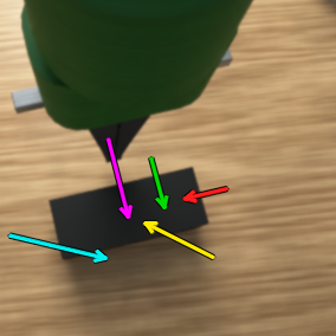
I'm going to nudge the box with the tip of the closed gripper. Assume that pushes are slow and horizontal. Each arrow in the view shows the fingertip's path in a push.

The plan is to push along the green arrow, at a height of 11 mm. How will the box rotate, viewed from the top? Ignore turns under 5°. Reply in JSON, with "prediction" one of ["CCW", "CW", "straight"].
{"prediction": "CW"}
